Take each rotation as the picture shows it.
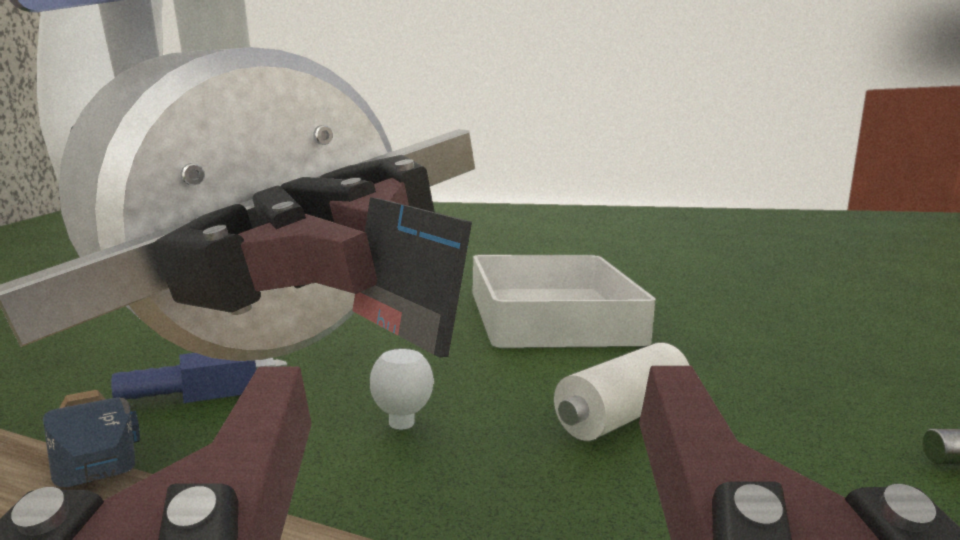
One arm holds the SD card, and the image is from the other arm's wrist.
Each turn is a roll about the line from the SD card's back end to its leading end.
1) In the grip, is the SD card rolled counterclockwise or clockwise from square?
clockwise

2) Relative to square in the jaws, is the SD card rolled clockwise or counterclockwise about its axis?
clockwise
